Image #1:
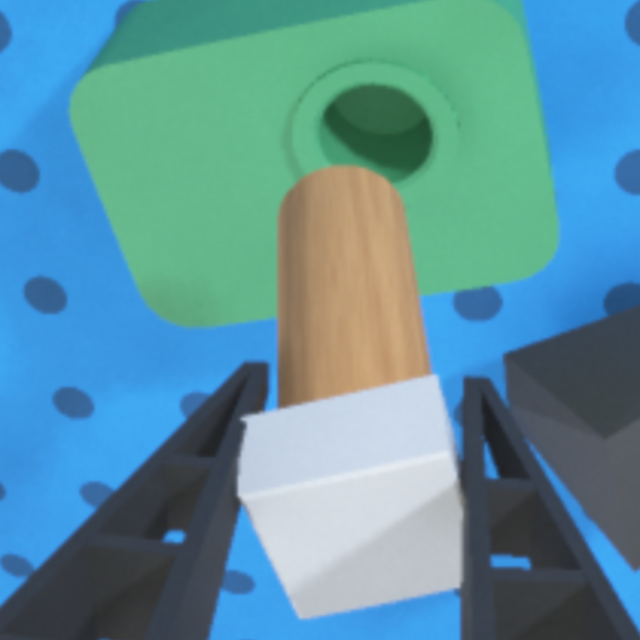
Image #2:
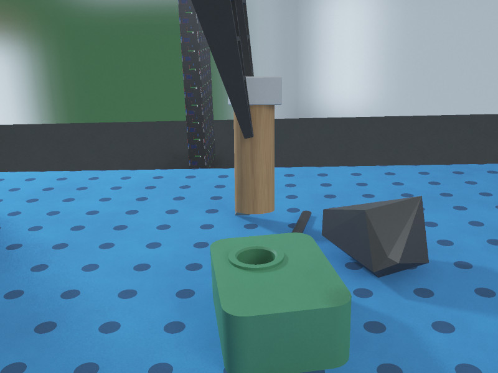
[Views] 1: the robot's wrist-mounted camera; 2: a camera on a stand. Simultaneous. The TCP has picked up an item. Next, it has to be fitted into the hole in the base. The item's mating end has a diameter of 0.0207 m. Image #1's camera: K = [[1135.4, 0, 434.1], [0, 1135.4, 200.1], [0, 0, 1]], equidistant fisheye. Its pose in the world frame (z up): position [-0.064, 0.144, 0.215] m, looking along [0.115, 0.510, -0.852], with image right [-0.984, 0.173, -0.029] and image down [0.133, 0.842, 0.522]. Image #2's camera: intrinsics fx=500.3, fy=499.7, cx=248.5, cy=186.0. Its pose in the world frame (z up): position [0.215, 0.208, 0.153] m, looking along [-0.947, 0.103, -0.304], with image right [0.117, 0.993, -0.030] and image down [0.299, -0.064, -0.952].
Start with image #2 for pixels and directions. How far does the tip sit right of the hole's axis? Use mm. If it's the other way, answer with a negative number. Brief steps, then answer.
Tip at (254, 209), hole at (256, 255)
Gap along the axis ≈ 27.6 mm
Pushed straight in, it lands at (256, 257)
Its miss has a component of 0.2 px left
Scale that way ≈ 1.85 px/mm
Offset = 0.2 / 1.85 = 0.1 mm
=> -0.1
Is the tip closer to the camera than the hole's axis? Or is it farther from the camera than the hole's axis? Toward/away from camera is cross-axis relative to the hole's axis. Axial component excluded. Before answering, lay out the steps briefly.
Image #2: tip at (254, 209), hole at (256, 255)
Image #1: tip at (341, 221), hole at (374, 138)
Let g be the gap along the axis, d the offset away from image #2's camera, and s the offset to the right in image #2
s ≈ -0.1 mm
In image #2 it looks 23.5 mm out along the axis: 0.9 g + 0.43 d = 23.5
In image #1 it looks -3.2 mm across the axis (right is positive): 0.98 d + 0.22 s = -3.2
Solving: g = 27.7 mm, d = -3.2 mm
=> closer
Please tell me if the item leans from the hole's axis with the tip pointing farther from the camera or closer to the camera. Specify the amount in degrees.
8 degrees closer
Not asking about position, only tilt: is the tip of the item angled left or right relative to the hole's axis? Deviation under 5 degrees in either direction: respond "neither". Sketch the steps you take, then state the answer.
Tip at (254, 209)
50 mm back along its center line: (254, 113)
If it were straight, that would be at (252, 114)
The difference has a component of 2.1 px right
At about 2.01 px/mm, that's 2.1 / 2.01 = 1.0 mm
Its tail end leans asin(1.0 / 50) = 1° that way, so its tip points left
=> neither
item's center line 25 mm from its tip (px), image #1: (349, 316)
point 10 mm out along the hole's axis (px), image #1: (370, 166)
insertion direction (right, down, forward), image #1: [0.03, -0.52, 0.85]
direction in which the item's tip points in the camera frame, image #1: [-0.11, -0.53, 0.84]
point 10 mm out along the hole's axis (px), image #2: (255, 238)
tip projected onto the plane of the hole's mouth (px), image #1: (356, 139)
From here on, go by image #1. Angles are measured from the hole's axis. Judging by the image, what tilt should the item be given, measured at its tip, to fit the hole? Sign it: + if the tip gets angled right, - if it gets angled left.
8°
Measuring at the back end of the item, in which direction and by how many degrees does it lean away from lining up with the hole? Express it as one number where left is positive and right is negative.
-8°
